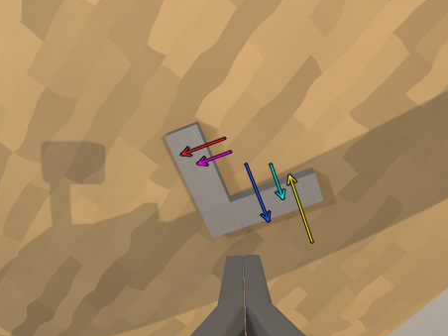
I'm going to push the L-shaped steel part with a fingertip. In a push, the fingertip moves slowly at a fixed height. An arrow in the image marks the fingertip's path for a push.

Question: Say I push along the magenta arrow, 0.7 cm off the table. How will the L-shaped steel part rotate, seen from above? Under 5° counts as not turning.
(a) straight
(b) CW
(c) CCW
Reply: c
